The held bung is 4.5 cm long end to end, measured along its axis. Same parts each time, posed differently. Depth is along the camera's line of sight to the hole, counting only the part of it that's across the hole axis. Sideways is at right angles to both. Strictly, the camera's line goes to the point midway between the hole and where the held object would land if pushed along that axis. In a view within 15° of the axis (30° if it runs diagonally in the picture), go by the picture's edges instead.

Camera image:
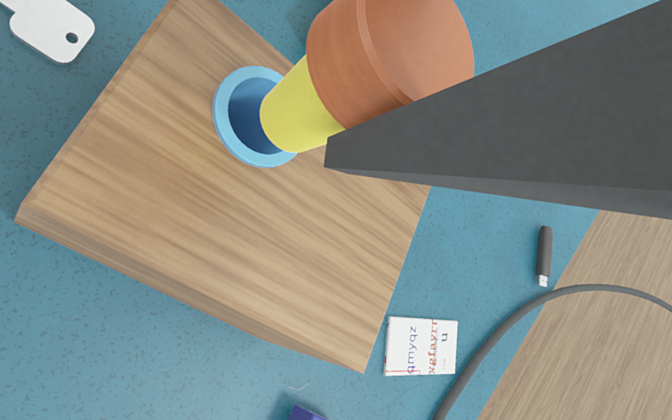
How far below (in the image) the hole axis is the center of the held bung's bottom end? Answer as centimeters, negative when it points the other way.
0.39
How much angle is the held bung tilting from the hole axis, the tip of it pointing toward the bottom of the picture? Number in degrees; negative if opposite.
4.2
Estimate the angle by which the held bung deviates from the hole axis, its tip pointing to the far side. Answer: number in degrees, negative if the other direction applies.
-3.3
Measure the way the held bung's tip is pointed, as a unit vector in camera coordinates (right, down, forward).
[-0.59, 0.17, 0.79]

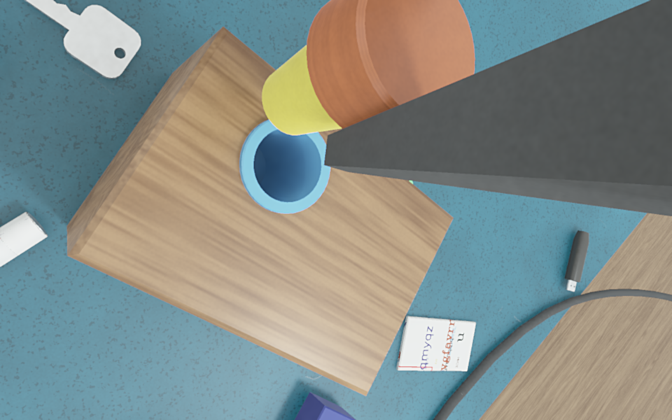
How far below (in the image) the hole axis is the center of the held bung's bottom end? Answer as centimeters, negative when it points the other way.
-1.63
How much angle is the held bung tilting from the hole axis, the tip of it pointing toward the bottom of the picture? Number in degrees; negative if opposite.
4.8
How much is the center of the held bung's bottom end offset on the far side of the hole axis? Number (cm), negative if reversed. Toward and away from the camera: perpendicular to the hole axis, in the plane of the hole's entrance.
-0.22
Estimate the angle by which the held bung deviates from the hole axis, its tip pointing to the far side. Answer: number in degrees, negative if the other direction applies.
-6.5
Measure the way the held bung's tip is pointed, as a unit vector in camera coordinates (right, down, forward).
[-0.58, 0.04, 0.81]

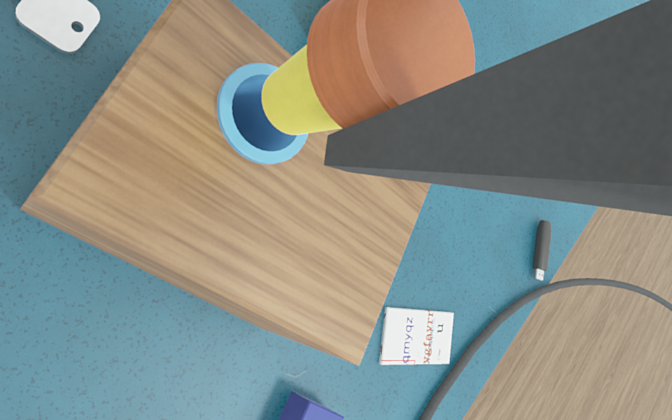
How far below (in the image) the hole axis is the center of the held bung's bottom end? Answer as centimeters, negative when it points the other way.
-0.02
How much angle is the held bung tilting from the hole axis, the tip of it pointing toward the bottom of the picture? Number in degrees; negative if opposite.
0.0
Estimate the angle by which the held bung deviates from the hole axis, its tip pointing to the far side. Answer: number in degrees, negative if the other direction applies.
0.0
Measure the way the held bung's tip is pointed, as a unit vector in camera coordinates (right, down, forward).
[-0.58, 0.04, 0.81]

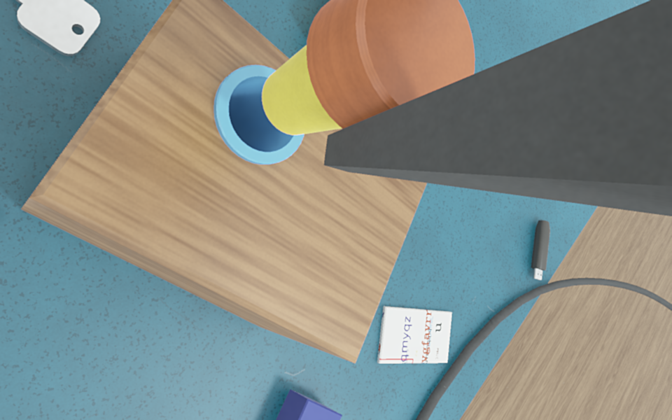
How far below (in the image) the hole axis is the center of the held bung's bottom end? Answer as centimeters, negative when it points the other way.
0.00
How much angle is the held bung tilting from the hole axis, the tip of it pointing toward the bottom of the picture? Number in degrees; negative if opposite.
0.0
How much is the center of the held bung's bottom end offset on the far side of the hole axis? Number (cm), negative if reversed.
0.00
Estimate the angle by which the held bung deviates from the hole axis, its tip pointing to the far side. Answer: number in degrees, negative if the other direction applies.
0.0
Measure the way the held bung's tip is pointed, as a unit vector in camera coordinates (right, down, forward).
[-0.58, 0.04, 0.81]

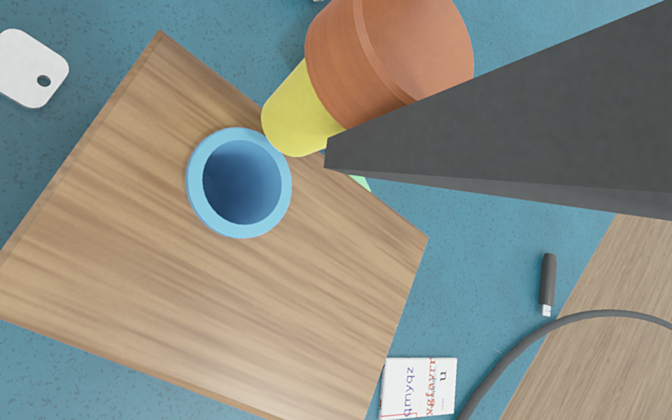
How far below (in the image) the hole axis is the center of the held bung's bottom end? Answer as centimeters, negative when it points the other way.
-0.93
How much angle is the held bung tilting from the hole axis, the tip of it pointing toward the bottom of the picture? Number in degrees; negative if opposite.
6.9
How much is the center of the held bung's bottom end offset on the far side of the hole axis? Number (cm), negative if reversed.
1.45
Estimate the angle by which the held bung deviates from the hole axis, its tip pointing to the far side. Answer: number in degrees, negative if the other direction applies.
-3.0
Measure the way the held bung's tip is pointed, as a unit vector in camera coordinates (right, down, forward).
[-0.57, 0.20, 0.79]

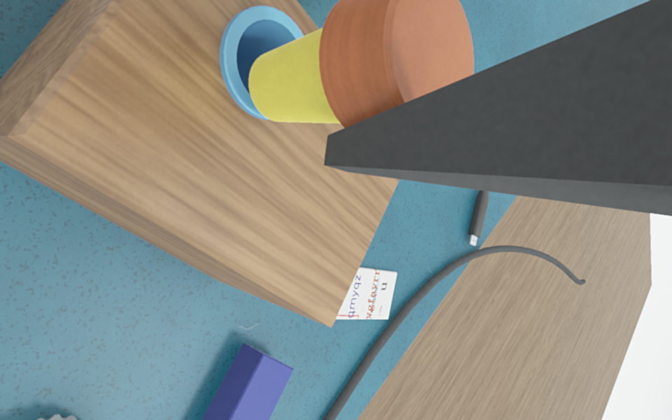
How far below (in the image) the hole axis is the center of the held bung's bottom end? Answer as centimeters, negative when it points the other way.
0.57
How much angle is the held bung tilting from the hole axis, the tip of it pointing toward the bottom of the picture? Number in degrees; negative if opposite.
2.7
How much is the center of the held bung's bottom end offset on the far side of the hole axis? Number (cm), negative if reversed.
-0.28
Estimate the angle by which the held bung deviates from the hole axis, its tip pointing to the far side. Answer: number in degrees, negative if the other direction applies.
-1.3
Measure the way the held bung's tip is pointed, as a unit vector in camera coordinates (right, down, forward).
[-0.72, -0.06, 0.69]

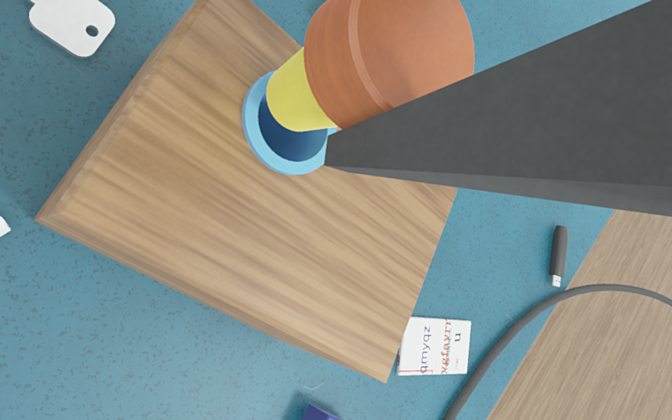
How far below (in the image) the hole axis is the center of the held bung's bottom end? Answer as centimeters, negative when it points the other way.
-0.52
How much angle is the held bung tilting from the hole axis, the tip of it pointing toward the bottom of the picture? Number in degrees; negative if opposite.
-0.2
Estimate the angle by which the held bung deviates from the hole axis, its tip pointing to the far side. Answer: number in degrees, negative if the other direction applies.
3.4
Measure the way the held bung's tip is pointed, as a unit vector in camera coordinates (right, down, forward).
[-0.54, 0.01, 0.84]

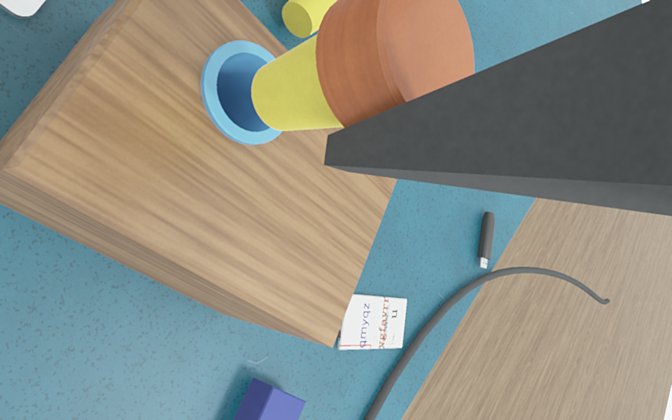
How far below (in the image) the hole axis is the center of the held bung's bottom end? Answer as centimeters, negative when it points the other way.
0.32
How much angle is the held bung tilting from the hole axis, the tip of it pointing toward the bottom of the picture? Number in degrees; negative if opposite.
-0.2
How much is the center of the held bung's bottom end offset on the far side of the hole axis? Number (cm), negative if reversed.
-0.21
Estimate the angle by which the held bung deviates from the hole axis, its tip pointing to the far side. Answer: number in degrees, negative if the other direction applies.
0.1
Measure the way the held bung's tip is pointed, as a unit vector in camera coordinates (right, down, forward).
[-0.69, 0.01, 0.73]
